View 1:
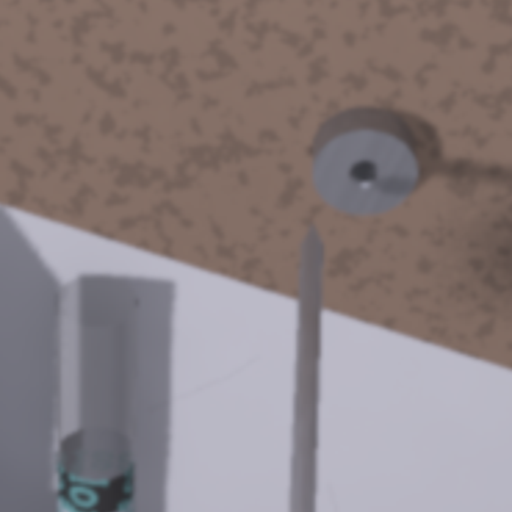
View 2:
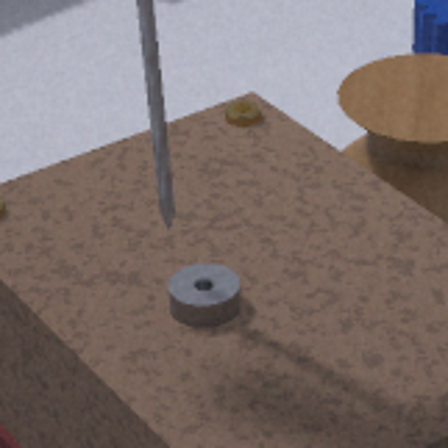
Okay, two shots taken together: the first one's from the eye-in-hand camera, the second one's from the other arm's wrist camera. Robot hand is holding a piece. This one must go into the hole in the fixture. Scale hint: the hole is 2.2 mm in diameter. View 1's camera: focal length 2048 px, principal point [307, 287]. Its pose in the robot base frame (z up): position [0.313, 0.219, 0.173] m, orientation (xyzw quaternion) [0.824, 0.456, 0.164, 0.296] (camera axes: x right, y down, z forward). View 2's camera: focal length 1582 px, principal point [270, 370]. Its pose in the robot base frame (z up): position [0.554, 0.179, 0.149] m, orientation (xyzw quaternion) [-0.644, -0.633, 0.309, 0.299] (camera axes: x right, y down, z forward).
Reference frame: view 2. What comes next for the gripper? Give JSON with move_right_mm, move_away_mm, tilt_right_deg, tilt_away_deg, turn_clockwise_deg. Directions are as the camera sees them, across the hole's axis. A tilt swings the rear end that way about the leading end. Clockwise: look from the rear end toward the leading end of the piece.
{"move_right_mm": 3.6, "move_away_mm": -2.3, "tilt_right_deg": 2, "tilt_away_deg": 0, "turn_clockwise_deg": 0}
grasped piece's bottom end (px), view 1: [312, 225]
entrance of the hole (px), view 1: [364, 173]
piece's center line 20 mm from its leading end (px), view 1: [306, 397]
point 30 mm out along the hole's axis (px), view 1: [374, 424]
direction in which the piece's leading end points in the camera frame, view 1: [0.03, -0.65, 0.76]
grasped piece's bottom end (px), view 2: [169, 230]
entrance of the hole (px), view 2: [203, 284]
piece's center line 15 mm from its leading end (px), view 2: [157, 120]
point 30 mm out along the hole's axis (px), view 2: [191, 60]
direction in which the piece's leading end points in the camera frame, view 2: [0.05, 0.77, 0.63]
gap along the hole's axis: 6.5 mm
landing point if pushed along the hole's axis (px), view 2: [172, 275]
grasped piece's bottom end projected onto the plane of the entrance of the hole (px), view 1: [312, 176]
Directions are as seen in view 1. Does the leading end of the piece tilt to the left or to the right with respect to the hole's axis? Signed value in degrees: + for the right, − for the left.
1.5
